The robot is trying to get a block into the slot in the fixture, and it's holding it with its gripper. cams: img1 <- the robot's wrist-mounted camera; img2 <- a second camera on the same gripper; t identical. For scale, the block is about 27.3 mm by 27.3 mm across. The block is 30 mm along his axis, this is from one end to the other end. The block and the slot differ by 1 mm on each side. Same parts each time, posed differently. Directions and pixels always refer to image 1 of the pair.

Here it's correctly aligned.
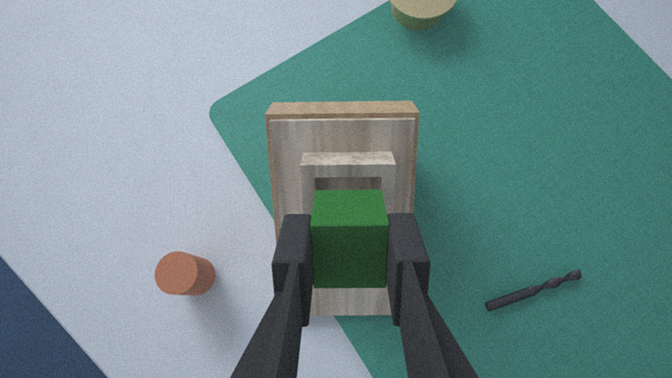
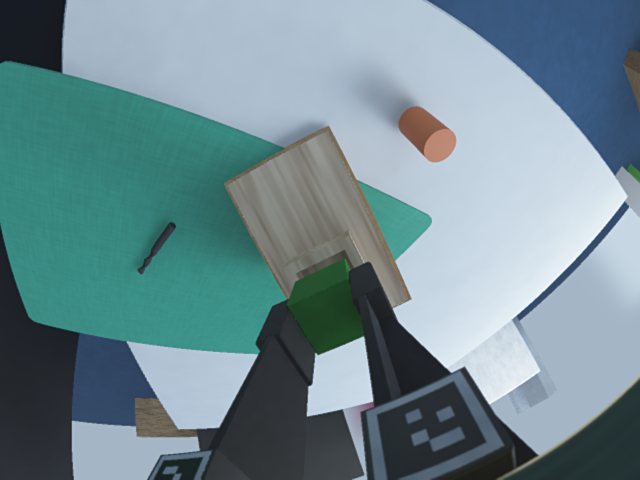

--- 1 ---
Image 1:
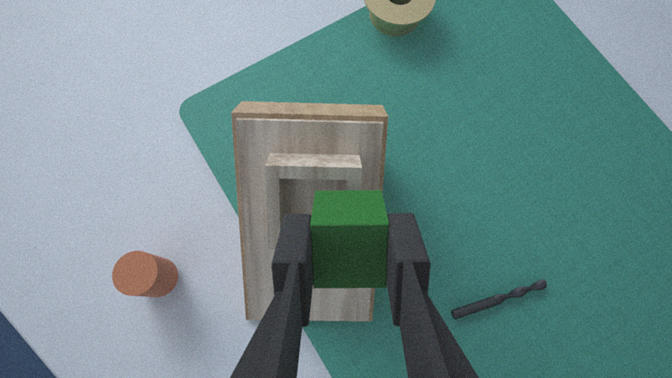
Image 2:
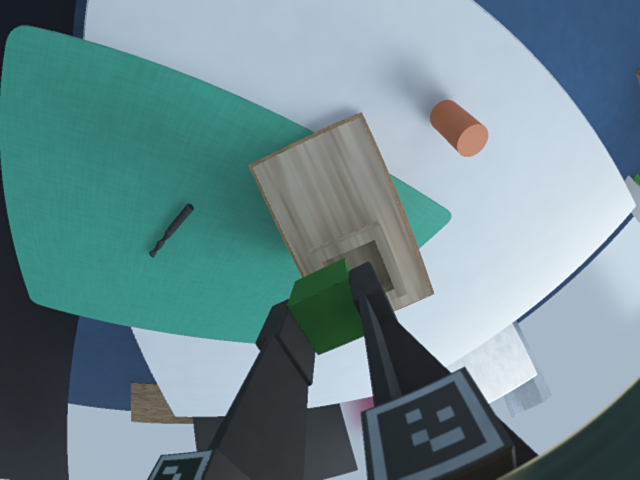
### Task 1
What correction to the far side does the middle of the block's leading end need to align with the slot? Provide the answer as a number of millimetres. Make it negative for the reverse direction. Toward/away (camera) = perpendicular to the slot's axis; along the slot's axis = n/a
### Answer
-1
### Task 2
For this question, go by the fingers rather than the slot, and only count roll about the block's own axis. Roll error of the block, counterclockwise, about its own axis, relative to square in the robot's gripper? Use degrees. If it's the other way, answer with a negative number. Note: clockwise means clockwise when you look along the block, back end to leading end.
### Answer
0.0
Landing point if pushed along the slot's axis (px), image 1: [347, 211]
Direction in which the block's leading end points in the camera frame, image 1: [0.00, -0.39, 0.92]
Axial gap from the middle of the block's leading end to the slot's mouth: 8 mm

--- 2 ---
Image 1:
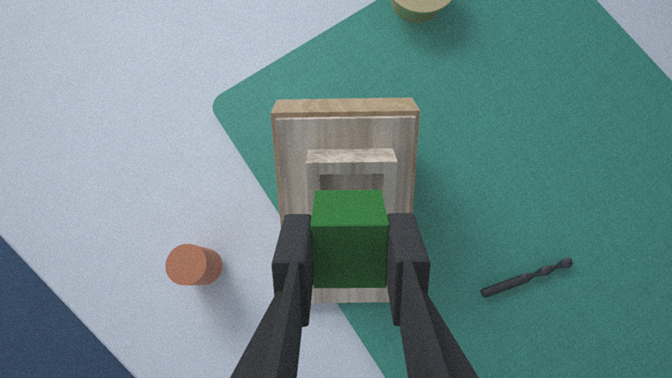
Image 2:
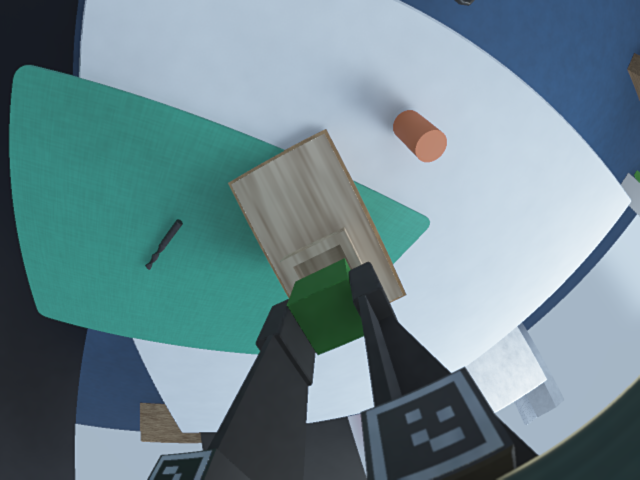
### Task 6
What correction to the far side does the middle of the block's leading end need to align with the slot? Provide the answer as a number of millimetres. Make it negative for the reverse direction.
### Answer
+3
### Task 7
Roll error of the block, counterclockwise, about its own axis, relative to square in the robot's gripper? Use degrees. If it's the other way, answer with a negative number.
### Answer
0.0
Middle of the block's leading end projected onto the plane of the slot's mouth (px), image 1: [347, 197]
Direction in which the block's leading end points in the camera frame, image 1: [0.01, -0.41, 0.91]
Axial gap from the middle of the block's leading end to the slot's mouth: 19 mm
